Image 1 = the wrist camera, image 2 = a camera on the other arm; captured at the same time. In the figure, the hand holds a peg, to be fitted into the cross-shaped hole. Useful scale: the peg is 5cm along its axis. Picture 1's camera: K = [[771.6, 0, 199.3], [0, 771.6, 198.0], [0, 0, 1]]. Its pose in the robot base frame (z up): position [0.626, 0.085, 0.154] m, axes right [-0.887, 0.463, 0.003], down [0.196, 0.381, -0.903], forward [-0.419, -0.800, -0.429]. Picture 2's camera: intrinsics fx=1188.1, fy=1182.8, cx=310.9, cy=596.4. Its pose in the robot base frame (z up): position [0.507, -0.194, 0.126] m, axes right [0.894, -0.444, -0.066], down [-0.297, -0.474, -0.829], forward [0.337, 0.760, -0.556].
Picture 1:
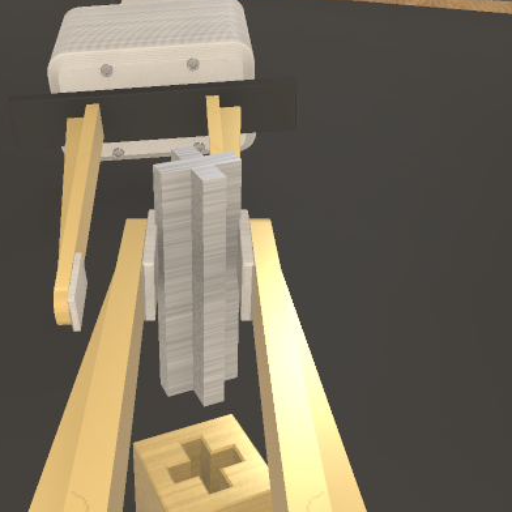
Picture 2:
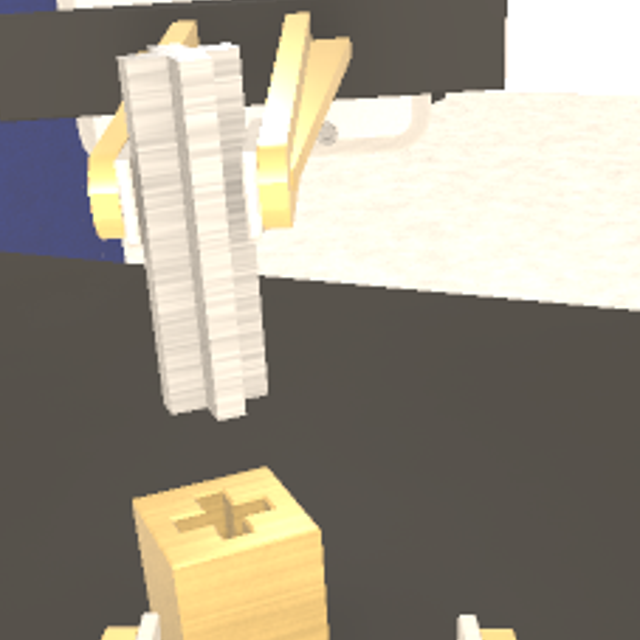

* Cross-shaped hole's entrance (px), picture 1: x=205, y=463
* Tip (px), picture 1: x=199, y=380
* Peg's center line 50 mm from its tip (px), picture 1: x=197, y=164
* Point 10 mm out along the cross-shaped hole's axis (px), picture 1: x=205, y=428
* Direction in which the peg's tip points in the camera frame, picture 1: [0.01, 0.90, 0.44]
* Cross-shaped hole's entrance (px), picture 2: x=223, y=513
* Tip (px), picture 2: x=216, y=399
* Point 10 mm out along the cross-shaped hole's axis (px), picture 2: x=216, y=460
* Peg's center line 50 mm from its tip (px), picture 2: x=178, y=55
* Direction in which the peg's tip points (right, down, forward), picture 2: [0.06, 0.84, 0.54]
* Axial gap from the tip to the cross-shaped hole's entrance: 2.16 cm
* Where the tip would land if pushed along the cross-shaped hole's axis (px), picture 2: x=230, y=517
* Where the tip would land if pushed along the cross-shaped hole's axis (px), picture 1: x=198, y=457
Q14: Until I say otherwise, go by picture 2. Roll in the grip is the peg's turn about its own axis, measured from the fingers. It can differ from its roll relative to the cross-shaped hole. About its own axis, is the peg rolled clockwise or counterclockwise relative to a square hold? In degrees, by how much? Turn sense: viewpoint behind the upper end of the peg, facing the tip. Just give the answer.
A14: Counterclockwise, 23°
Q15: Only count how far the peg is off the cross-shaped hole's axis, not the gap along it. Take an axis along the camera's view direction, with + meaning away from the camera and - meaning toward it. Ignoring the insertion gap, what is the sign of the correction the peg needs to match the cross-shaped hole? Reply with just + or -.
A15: +
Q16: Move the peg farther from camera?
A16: Yes
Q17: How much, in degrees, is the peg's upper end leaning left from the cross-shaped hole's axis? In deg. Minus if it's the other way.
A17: -1
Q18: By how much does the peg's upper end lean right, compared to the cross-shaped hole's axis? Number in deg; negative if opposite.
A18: 1
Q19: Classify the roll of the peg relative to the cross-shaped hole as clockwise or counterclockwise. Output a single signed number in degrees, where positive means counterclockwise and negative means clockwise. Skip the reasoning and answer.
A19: 0
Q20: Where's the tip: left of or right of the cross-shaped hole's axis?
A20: Right
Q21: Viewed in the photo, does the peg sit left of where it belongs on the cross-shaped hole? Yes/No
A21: No
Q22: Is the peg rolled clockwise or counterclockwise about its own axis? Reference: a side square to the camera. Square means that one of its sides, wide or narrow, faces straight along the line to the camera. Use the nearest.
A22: Counterclockwise
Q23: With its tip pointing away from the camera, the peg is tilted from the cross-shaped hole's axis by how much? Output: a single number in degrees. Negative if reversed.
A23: -1
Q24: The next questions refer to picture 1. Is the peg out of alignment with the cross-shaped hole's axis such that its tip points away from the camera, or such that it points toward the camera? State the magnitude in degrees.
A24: Away, 1°
